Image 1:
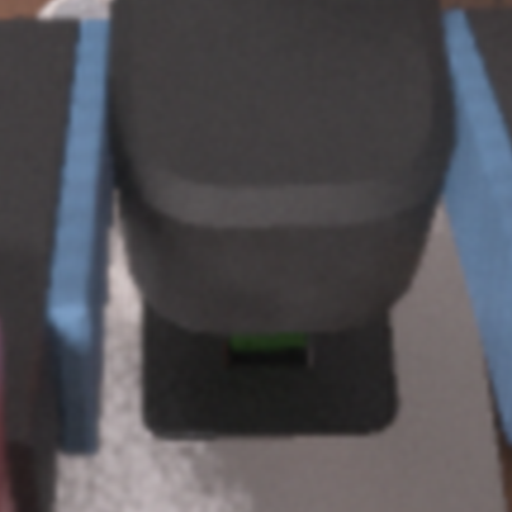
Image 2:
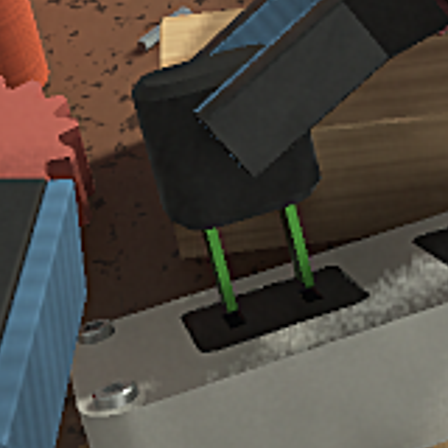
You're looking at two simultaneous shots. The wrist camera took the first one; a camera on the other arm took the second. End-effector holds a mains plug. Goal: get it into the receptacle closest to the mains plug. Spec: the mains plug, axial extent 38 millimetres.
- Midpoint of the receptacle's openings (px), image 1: (263,282)
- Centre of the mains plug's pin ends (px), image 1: (263,271)
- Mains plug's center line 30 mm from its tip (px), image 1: (275,105)
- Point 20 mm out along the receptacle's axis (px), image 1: (271,182)
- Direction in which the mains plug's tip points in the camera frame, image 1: [0.00, 0.56, 0.83]
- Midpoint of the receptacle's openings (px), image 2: (272,306)
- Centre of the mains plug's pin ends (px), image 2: (268,295)
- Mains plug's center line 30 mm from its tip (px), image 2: (220,114)
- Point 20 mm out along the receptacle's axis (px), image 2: (240,188)
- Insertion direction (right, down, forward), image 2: [0.24, 0.95, 0.21]
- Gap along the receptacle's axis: 2.1 mm
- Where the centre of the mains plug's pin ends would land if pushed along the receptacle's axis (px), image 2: (271,307)
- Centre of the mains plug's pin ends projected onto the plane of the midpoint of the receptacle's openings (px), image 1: (263,280)
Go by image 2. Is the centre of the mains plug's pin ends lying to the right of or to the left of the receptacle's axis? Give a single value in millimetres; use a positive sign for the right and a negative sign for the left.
-0.2
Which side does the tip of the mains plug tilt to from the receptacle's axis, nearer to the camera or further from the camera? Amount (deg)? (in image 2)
0°
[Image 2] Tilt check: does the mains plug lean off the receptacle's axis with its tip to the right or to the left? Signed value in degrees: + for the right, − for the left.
0
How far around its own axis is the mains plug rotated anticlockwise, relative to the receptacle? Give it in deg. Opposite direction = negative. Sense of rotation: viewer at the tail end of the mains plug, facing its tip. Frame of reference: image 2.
0
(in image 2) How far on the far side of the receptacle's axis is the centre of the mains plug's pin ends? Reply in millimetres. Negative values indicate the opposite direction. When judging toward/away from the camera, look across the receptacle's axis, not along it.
-0.1
